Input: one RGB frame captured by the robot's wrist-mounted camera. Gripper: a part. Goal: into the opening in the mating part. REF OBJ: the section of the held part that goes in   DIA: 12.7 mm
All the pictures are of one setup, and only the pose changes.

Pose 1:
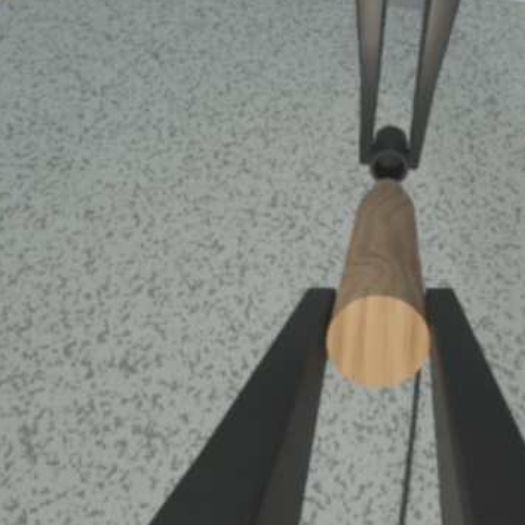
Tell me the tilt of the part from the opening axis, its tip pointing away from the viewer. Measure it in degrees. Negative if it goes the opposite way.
7.3

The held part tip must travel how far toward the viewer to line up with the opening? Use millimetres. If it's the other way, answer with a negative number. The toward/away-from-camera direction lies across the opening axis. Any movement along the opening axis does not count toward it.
-7.1

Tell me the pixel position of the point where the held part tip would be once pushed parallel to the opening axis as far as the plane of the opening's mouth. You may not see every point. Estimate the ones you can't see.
(389, 153)

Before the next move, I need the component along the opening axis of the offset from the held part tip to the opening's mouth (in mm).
40.1 mm

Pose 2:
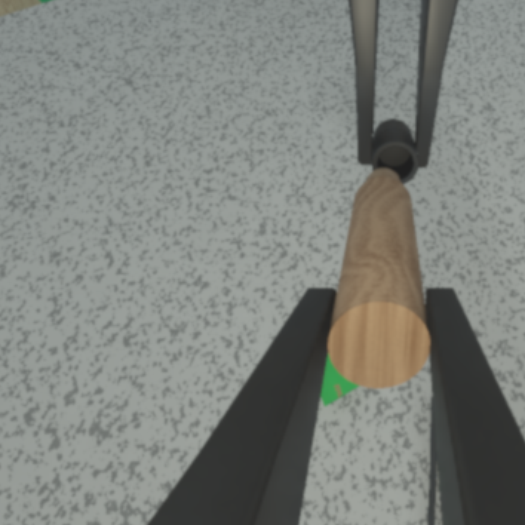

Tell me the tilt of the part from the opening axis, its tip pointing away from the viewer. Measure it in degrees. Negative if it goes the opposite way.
0.1

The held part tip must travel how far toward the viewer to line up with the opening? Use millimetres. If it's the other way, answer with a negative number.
3.8

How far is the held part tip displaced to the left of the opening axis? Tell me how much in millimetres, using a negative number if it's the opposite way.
5.0

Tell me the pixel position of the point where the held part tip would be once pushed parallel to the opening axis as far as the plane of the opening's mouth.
(383, 174)

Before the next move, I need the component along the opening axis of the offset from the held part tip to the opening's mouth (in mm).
10.0 mm
